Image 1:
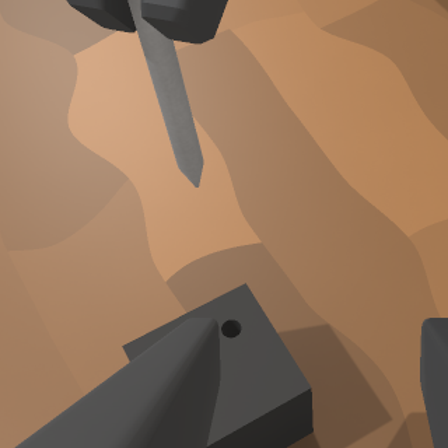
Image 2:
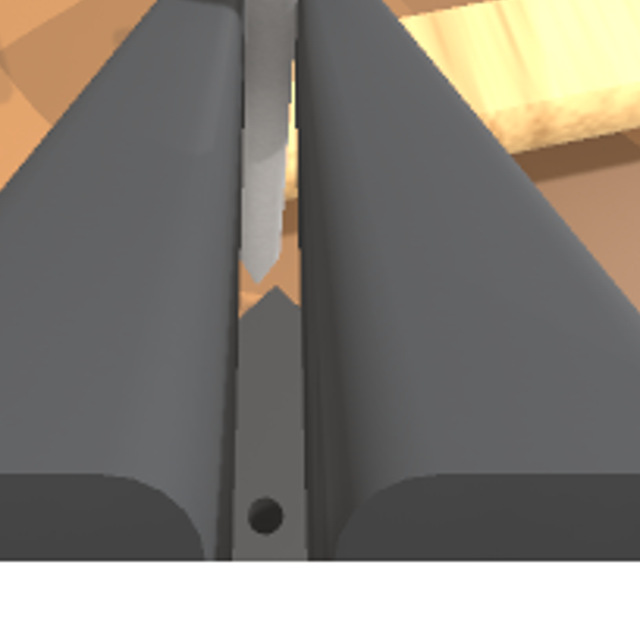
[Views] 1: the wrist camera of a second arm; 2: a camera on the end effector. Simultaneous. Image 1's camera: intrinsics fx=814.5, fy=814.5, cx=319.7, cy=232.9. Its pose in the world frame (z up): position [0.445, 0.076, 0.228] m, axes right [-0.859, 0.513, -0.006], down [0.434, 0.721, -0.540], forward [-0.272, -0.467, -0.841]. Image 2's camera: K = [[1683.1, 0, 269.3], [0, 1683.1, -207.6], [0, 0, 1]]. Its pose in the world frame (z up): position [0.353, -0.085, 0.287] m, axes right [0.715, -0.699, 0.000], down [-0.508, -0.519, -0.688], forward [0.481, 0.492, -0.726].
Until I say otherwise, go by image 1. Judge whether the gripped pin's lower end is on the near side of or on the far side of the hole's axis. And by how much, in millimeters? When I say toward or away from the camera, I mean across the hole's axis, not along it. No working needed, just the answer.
Near side, 3 mm
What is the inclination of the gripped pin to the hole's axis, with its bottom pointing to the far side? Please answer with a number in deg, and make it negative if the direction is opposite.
-1
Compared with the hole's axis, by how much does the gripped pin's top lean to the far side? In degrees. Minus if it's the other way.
1
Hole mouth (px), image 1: [231, 328]
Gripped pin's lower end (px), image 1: [197, 186]
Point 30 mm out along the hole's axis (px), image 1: [218, 271]
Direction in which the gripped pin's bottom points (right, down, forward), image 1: [0.04, 0.54, 0.84]
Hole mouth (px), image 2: [265, 515]
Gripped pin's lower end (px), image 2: [257, 280]
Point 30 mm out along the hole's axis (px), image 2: [264, 432]
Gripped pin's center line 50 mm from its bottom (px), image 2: [270, 35]
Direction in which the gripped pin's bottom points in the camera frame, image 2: [-0.03, 0.69, 0.72]
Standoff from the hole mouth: 68 mm
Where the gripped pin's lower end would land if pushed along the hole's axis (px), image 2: [259, 498]
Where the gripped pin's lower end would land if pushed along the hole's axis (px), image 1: [231, 338]
